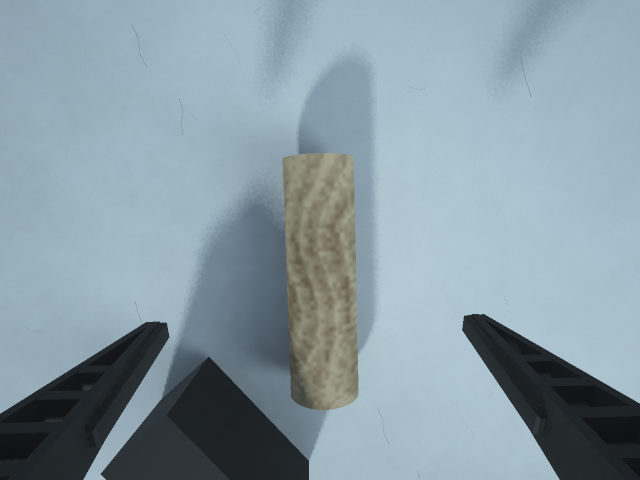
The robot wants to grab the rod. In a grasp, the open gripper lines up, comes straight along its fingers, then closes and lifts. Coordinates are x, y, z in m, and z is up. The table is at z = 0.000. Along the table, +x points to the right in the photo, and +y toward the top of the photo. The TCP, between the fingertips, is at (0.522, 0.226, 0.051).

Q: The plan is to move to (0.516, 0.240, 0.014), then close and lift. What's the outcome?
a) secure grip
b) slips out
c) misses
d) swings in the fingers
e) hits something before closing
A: a
